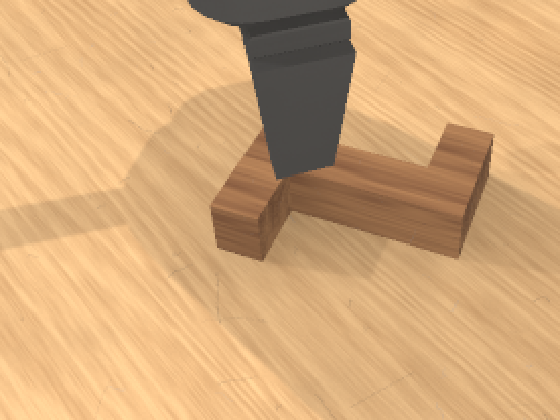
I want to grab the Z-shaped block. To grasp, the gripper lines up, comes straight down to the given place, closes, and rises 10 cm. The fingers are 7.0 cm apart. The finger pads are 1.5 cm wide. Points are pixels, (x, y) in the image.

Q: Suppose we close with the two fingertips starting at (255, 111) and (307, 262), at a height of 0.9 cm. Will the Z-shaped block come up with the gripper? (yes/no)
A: yes
